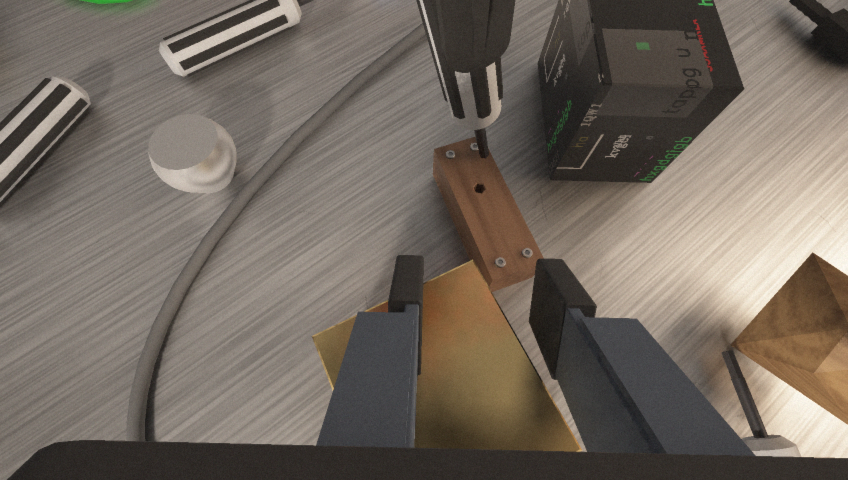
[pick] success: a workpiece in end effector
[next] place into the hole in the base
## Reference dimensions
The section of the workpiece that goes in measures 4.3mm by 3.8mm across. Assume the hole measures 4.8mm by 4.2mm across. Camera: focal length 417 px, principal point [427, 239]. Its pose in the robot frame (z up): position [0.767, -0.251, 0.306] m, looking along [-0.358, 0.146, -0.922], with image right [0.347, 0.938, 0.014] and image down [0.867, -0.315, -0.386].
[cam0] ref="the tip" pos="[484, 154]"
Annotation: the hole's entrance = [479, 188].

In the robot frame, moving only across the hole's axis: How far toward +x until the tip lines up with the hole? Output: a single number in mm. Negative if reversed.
+14
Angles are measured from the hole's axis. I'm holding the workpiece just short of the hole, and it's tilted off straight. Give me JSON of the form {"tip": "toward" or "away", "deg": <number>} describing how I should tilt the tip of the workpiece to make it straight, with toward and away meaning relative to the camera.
{"tip": "toward", "deg": 8}
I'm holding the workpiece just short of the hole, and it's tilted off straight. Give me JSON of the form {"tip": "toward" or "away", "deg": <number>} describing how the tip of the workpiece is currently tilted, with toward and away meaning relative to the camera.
{"tip": "away", "deg": 8}
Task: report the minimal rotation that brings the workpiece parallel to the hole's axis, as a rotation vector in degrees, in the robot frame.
[-14, 1, 0]
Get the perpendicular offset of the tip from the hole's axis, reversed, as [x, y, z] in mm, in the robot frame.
[13.7, -8.0, 0.0]
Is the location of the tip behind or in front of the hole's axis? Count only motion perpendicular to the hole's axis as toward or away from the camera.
Behind
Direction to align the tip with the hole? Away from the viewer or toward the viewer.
Toward
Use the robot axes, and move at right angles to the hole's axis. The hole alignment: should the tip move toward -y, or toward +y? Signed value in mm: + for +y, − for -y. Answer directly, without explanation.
-8
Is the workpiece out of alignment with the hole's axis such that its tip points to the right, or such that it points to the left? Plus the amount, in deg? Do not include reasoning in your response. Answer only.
12 degrees right
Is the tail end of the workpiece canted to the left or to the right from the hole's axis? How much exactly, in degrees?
12 degrees left
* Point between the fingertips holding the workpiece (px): [461, 24]
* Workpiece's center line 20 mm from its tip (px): [479, 128]
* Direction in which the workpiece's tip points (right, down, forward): [0.22, 0.31, 0.93]
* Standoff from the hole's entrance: 2 mm
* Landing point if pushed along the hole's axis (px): [483, 156]
